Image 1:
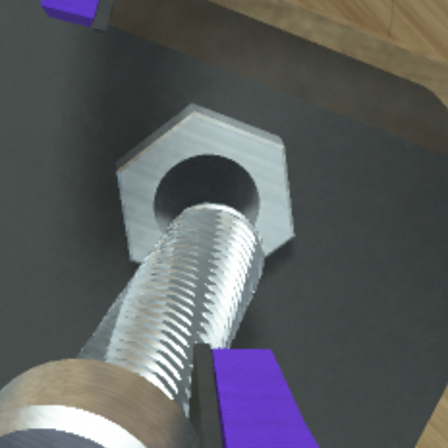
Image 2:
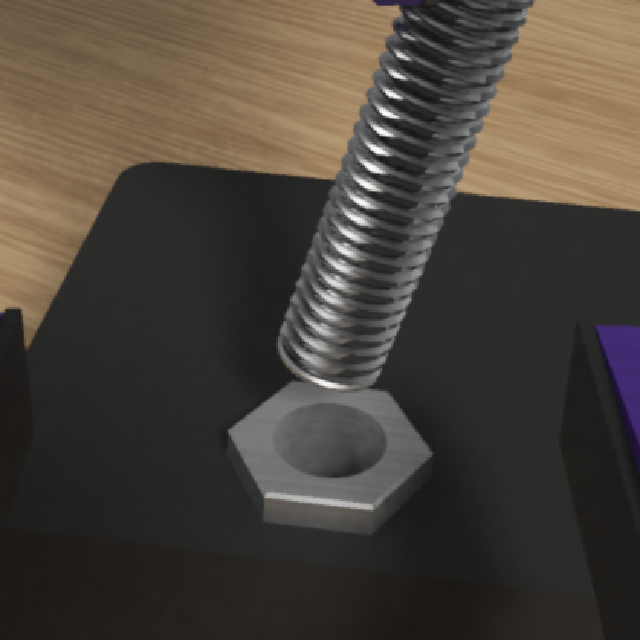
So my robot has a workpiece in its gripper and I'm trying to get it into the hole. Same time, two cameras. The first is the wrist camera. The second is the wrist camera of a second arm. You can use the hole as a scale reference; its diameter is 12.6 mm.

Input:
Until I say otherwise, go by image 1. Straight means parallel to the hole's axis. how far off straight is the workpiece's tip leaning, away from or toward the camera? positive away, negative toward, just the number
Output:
+6°
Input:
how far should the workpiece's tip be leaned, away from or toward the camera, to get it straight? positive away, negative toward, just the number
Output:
-6°
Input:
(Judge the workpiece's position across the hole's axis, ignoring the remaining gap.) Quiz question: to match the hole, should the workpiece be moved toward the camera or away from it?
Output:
Toward it
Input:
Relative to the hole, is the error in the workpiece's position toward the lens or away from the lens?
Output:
Away from the lens
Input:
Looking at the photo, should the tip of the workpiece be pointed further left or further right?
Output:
It should be pointed further left.
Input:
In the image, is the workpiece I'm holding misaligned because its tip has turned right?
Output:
Yes
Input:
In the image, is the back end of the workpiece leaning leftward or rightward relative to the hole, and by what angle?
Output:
Leftward, 14°
